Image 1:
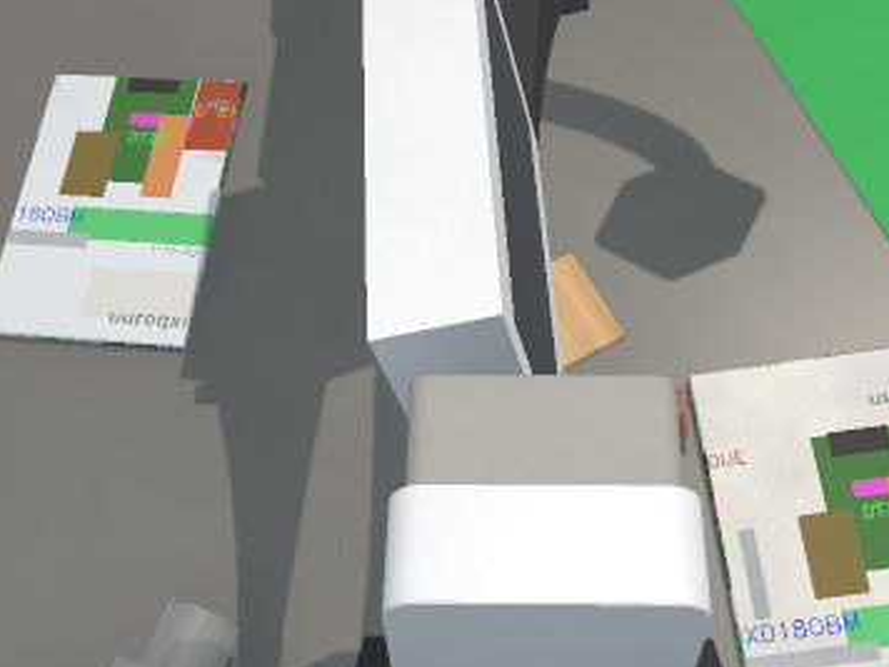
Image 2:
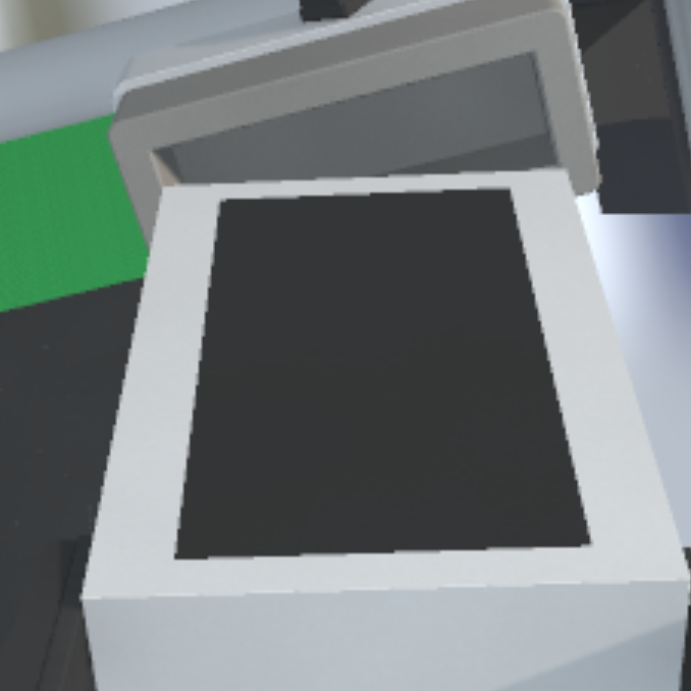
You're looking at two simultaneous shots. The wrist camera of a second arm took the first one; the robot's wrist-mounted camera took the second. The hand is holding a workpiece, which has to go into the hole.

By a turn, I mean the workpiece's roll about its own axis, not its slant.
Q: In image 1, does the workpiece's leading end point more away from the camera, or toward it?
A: Toward

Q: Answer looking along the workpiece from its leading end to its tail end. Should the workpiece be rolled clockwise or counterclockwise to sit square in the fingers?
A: Counterclockwise

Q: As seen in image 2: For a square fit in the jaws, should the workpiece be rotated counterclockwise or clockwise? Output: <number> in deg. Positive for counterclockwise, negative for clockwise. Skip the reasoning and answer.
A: -3
